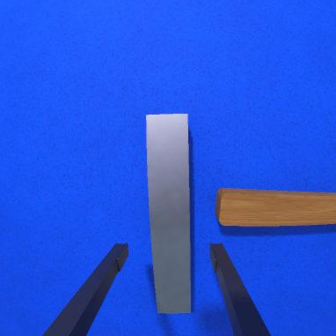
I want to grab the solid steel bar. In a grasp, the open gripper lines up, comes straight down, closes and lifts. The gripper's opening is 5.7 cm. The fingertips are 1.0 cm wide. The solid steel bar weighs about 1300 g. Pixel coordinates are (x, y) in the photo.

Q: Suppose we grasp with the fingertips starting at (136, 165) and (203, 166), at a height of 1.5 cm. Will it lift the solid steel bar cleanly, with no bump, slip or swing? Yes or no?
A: No
